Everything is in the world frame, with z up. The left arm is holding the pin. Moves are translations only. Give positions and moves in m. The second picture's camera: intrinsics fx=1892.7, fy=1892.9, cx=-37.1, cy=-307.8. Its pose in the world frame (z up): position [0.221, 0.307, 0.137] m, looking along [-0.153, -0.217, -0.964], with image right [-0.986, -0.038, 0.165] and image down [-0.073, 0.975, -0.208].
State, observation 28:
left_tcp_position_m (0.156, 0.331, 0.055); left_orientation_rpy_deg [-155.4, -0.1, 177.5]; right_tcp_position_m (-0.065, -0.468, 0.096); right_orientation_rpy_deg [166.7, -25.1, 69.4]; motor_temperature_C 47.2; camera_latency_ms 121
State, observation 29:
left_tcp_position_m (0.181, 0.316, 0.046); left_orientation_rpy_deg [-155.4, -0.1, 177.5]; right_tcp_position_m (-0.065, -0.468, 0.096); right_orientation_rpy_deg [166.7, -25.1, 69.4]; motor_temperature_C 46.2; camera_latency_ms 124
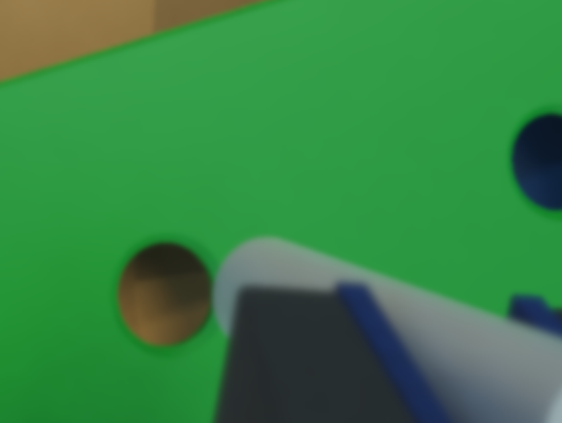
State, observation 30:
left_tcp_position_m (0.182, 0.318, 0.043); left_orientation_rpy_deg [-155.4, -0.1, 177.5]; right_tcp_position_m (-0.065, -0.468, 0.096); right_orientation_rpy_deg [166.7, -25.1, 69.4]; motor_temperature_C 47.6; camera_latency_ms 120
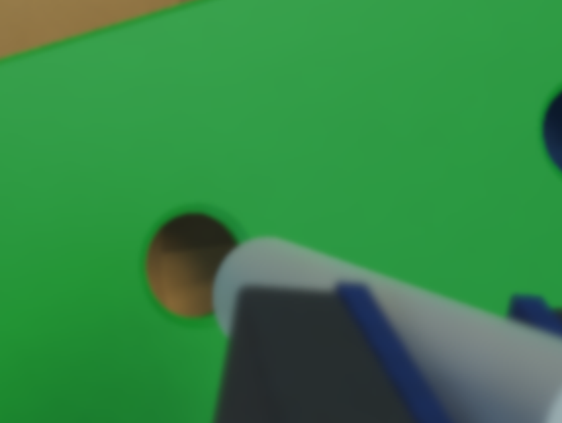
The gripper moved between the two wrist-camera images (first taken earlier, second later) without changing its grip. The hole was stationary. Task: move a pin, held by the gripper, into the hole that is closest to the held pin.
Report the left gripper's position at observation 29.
(0.181, 0.316, 0.046)
